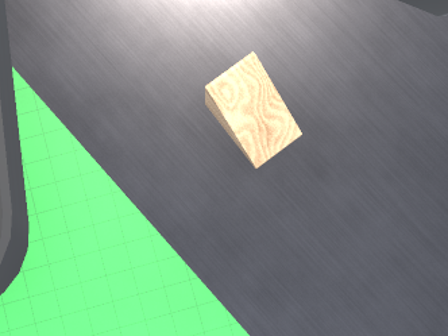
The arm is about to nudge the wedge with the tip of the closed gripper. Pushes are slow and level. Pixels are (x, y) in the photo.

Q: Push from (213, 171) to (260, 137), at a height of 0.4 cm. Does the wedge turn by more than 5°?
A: Yes

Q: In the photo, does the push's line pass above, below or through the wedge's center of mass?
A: Below it

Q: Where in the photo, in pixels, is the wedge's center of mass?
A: (246, 104)

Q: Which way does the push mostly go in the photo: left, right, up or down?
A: right
